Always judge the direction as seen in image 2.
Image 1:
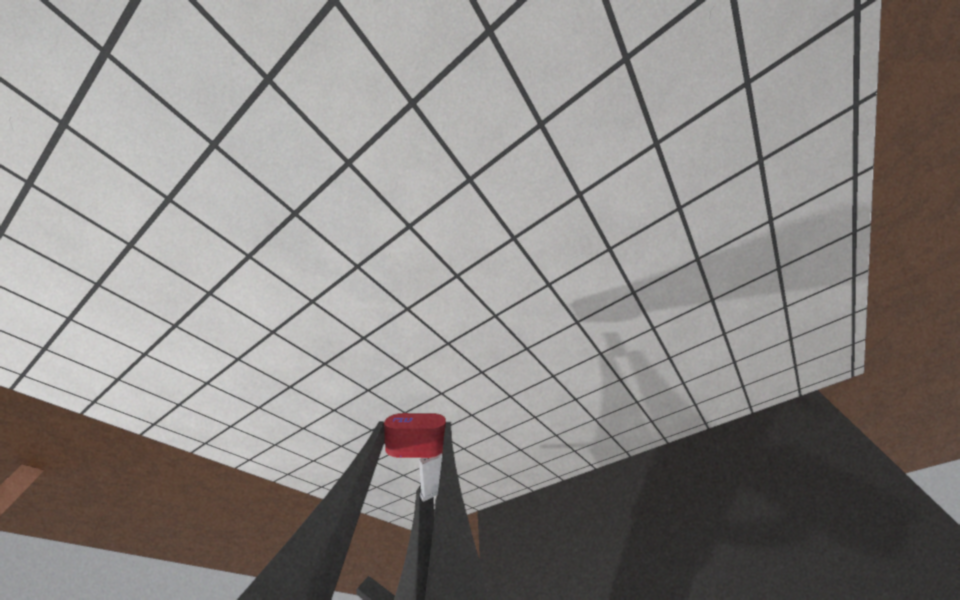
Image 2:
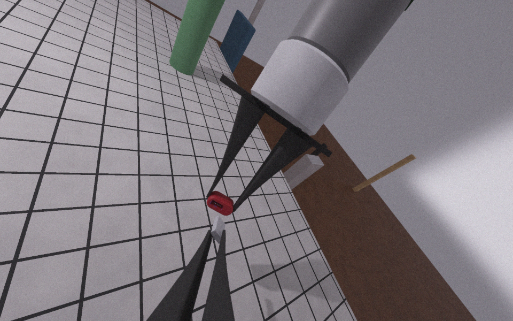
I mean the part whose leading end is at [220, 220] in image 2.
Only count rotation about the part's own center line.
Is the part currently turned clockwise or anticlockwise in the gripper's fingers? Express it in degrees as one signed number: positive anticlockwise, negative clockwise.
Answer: +30

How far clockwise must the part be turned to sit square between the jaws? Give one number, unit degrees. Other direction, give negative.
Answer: +30
